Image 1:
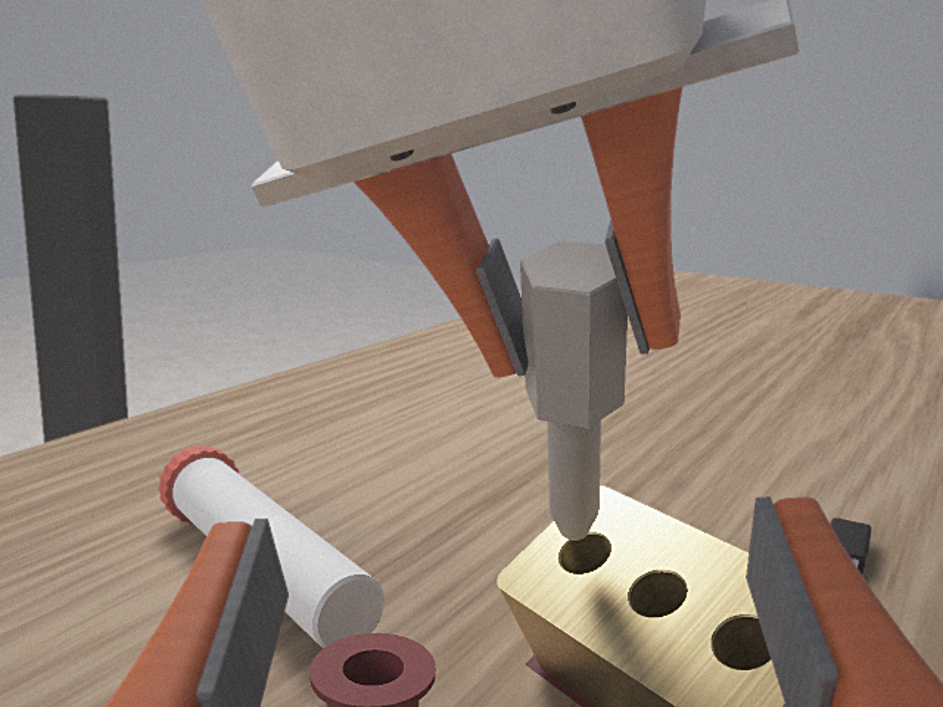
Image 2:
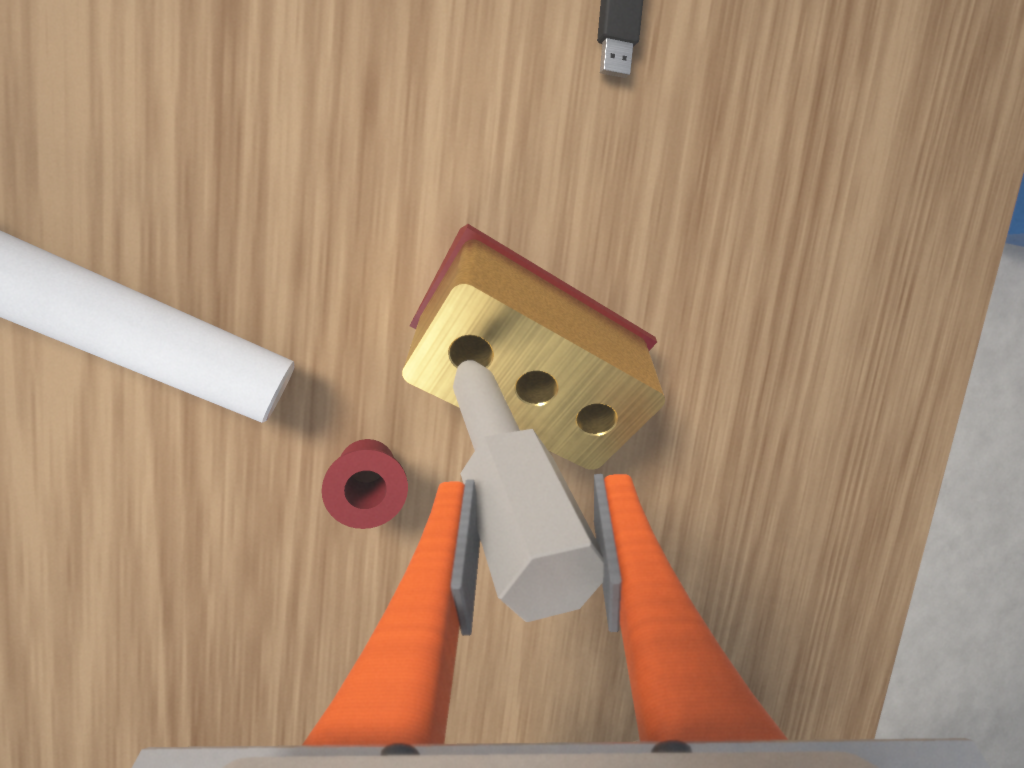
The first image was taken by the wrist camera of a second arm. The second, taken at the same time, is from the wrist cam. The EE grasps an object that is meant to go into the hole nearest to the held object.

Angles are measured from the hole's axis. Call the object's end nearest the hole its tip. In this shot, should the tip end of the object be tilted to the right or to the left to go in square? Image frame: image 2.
It should be tilted to the right.
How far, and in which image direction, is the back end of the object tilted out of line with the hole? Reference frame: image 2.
16.7° to the right
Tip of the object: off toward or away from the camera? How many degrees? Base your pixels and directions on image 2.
Away, 5.1°
